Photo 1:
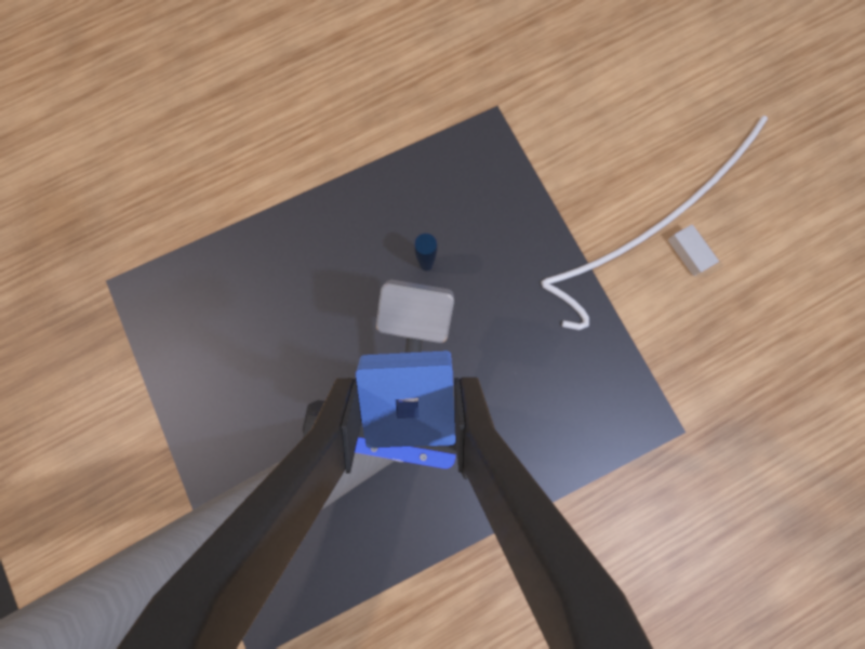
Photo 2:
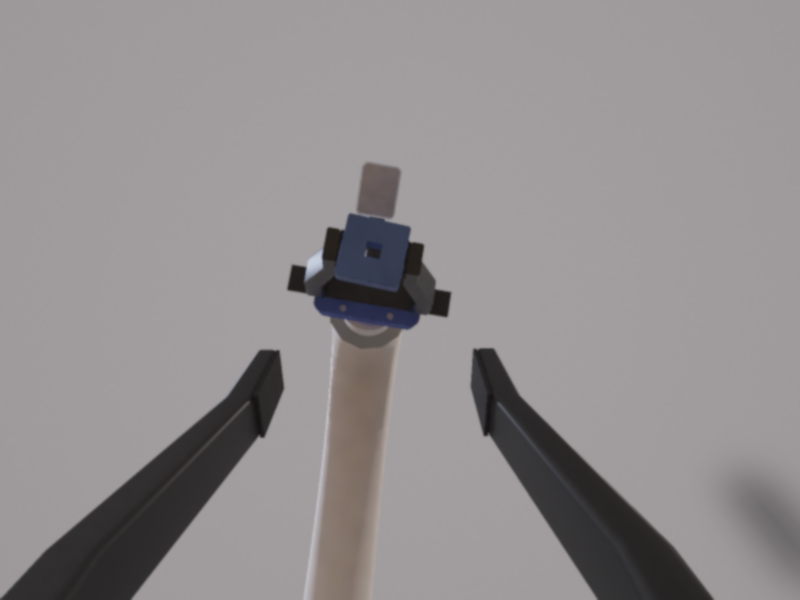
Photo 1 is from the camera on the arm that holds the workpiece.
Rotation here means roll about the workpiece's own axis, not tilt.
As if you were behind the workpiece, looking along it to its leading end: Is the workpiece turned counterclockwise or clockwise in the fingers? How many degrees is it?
counterclockwise, 3°
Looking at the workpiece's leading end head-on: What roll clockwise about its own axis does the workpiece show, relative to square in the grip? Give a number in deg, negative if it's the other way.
3
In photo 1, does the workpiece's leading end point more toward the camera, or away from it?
away
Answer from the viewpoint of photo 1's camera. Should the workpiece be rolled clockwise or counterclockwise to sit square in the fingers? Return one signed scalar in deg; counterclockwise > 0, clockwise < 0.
-3
